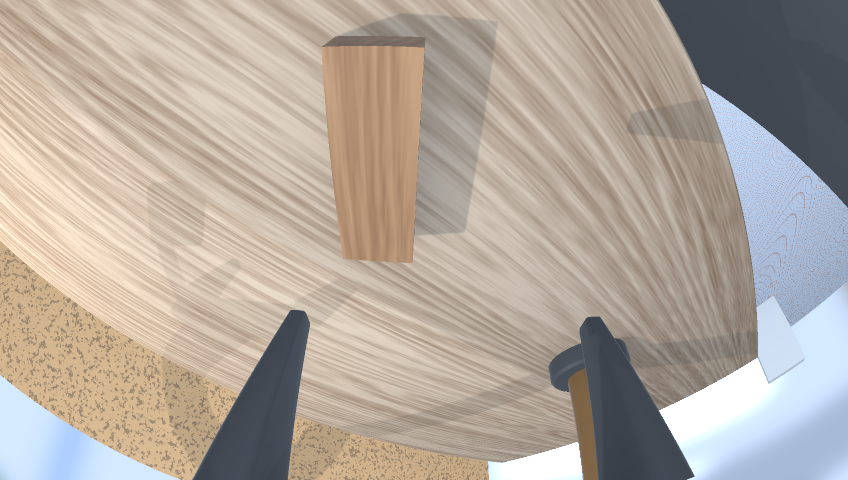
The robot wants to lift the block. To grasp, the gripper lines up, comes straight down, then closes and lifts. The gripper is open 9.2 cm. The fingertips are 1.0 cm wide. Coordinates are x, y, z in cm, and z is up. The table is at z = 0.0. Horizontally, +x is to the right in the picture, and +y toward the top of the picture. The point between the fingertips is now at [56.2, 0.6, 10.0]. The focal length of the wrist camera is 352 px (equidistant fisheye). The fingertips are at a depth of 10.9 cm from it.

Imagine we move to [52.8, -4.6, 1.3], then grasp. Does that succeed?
Yes.

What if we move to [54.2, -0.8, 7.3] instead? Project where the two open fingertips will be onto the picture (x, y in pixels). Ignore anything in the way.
[286, 280] and [509, 289]

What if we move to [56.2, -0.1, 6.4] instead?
[332, 254] and [555, 261]

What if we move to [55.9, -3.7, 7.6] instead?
[337, 327] and [535, 332]

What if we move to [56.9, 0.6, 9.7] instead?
[329, 311] and [597, 315]

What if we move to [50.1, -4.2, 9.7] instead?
[220, 358] and [409, 379]

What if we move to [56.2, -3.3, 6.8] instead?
[343, 308] and [538, 312]

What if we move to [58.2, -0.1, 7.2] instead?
[379, 268] and [602, 272]
